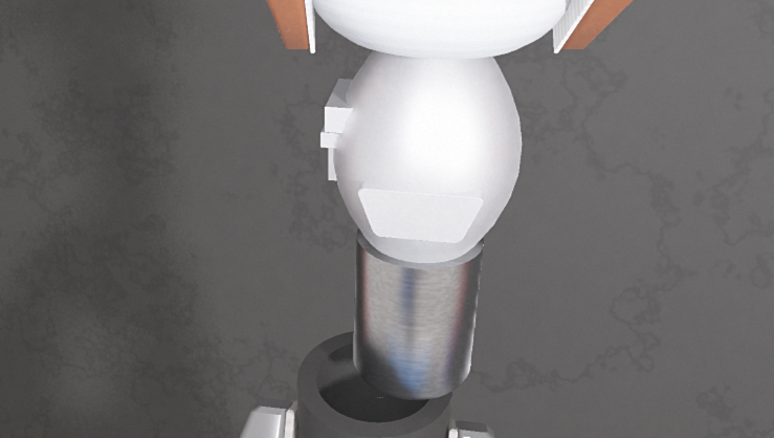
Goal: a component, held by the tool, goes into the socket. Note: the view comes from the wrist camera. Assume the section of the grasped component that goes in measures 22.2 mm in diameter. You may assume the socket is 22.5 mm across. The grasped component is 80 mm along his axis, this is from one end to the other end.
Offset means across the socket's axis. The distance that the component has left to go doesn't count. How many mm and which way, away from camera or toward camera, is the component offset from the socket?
1.7 mm away from the camera.

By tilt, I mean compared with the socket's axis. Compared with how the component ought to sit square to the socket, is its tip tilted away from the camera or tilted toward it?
Toward it

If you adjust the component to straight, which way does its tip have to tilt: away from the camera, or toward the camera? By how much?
Away from the camera, 3 degrees

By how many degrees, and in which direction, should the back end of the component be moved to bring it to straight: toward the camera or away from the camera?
3°, toward the camera

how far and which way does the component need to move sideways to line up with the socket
6.7 mm left
